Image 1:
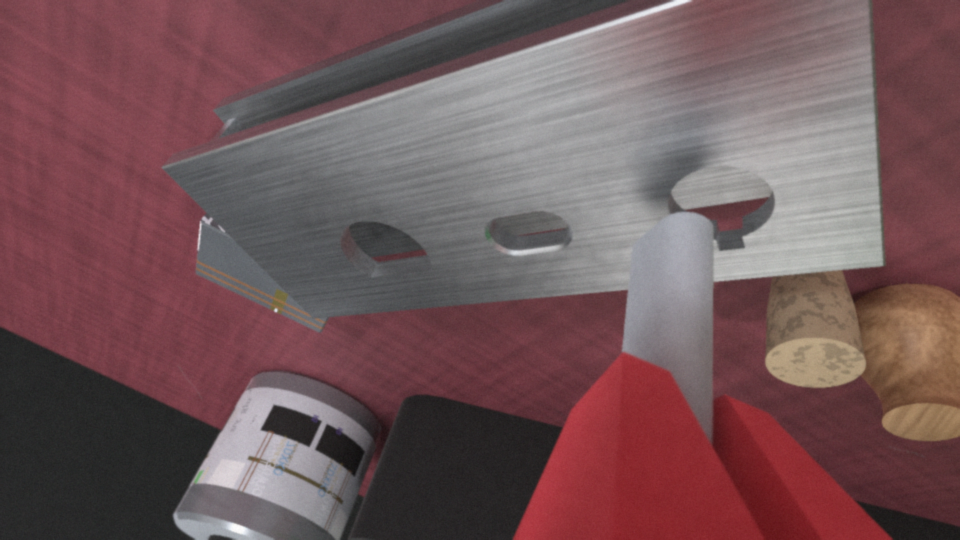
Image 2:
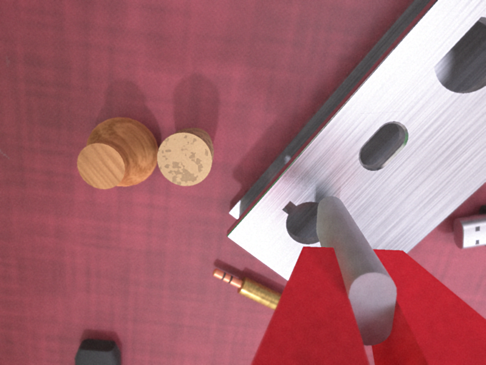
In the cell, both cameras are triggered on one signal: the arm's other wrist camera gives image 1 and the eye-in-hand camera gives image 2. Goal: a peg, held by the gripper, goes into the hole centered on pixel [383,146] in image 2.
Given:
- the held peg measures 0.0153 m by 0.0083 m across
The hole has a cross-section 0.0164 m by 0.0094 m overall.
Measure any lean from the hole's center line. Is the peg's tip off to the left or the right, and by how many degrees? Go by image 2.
The right, 5°
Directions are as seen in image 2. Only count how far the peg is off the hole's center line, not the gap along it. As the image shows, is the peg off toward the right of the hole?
No
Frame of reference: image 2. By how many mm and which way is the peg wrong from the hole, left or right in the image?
17 mm left
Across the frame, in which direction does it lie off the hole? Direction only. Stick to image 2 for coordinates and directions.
left
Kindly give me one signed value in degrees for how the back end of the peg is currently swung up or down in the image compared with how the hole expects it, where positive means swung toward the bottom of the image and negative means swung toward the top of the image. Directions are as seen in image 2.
-4°
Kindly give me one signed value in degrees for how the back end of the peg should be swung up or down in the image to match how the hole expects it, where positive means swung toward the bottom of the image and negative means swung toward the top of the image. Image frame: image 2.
+4°
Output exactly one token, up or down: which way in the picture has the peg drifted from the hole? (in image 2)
down
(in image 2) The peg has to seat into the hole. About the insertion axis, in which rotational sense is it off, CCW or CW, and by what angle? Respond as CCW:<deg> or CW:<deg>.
CCW:39
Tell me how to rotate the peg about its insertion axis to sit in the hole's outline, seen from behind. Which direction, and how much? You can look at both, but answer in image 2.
Clockwise, 39 degrees
